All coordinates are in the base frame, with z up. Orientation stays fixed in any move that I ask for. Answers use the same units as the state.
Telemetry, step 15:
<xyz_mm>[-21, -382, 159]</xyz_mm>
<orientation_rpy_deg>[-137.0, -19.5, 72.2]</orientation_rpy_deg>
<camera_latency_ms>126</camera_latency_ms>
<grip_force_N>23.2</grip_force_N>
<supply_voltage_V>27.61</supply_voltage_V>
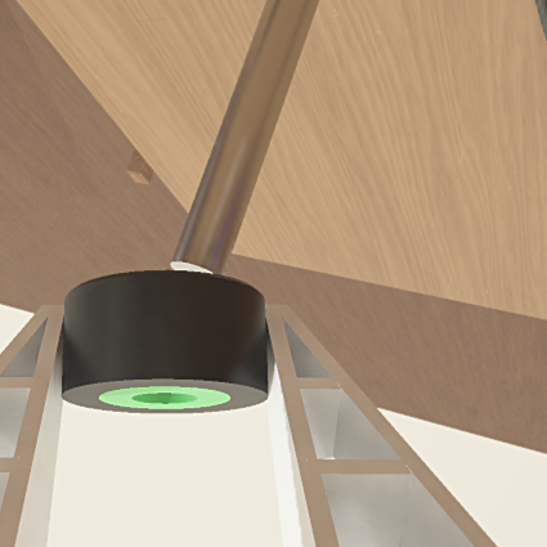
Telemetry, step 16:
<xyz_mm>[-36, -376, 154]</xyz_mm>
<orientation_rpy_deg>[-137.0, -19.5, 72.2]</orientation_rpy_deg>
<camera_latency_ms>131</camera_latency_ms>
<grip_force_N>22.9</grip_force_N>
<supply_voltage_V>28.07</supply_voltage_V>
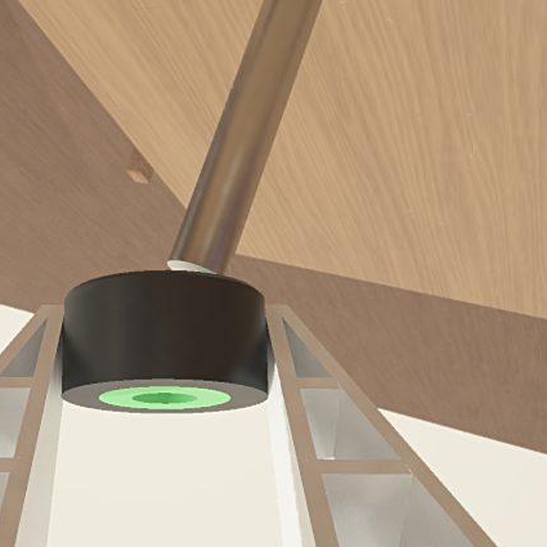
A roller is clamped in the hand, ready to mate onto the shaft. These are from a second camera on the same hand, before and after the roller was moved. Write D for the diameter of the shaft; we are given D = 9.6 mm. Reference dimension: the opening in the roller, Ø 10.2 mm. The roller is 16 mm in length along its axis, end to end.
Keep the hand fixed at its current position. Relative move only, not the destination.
[0, 0, 0]

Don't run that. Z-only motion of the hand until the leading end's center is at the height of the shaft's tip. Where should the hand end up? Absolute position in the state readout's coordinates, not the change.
[-36, -376, 149]

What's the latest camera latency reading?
131 ms
